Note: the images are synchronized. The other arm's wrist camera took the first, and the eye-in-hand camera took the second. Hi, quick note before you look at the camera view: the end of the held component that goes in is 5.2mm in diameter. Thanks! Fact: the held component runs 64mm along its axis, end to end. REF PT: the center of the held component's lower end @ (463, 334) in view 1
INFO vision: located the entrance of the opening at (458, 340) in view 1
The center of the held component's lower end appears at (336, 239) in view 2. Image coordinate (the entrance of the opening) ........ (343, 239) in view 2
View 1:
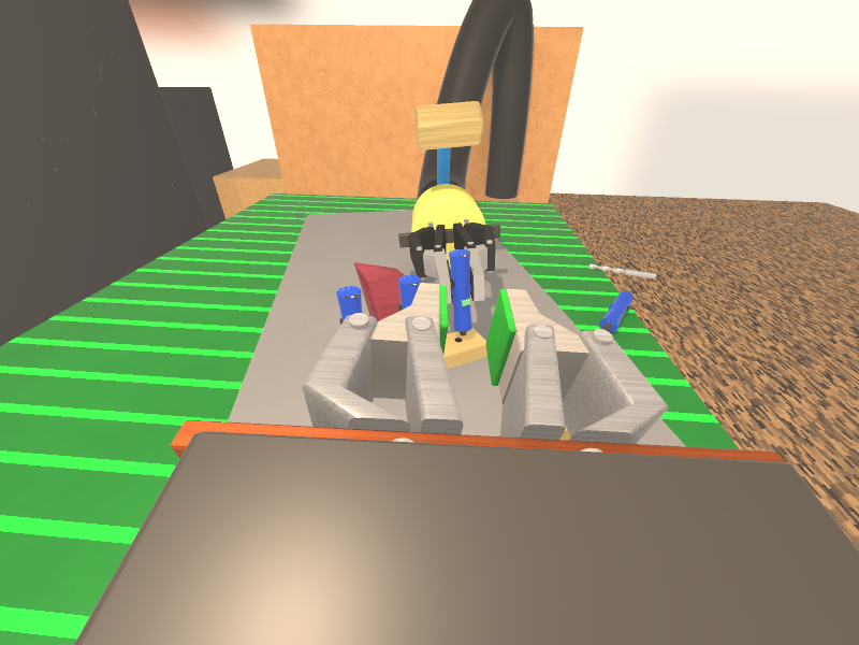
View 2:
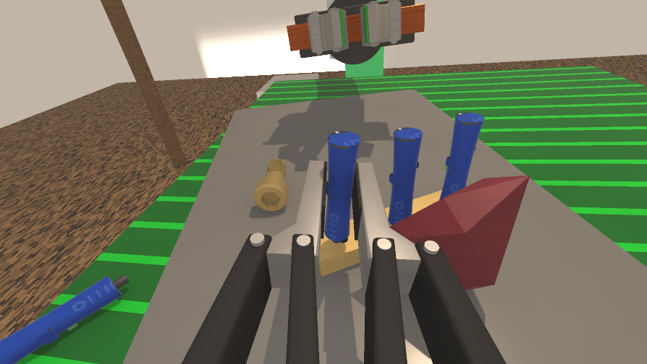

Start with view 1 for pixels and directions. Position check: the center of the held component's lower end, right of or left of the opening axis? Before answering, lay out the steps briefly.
Leading end at (463, 334), opening at (458, 340)
Gap along the axis ≈ 3.0 mm
Pushed straight in, it lands at (463, 337)
Its miss has a component of 4.3 px right
Scale that way ≈ 1.33 px/mm
Offset = 4.3 / 1.33 = 3.2 mm
Final answer: right

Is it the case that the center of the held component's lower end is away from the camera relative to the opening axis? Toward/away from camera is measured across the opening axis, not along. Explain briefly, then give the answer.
View 1: leading end at (463, 334), opening at (458, 340)
View 2: leading end at (336, 239), opening at (343, 239)
Let g be the gap along the axis, d the offset away from view 1's camera, and s the offset to the right in view 1
s ≈ 3.2 mm
In view 1 it looks 4.7 mm out along the axis: 0.8 g + 0.6 d = 4.7
In view 2 it looks -0.3 mm out along the axis: 0.7 g - 0.7 d + 0.12 s = -0.3
Solving: g = 2.9 mm, d = 3.9 mm
Final answer: yes

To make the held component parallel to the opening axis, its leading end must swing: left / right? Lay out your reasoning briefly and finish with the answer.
Leading end at (463, 334)
50 mm back along its center line: (460, 273)
If it were straight, that would be at (468, 273)
The difference has a component of 8.2 px left
At about 1.49 px/mm, that's 8.2 / 1.49 = 5.5 mm
Its top leans asin(5.5 / 50) = 6° that way, so its leading end points right
Final answer: left

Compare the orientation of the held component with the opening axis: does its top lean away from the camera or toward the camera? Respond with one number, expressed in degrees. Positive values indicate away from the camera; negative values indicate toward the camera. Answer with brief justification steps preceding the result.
Leading end at (463, 334)
50 mm back along its center line: (460, 273)
If it were straight, that would be at (468, 273)
The difference has a component of 0.7 px away from the camera
At about 0.66 px/mm, that's 0.7 / 0.66 = 1.1 mm
Its top leans asin(1.1 / 50) = 1° that way, so its leading end points toward the camera
Final answer: 1
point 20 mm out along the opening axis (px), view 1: (460, 317)
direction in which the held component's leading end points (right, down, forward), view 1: [0.09, 0.84, 0.53]
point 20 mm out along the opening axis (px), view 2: (341, 212)
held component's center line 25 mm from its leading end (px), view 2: (338, 206)
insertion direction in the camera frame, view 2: [0.09, 0.82, 0.57]
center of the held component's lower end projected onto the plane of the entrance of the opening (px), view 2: (336, 243)
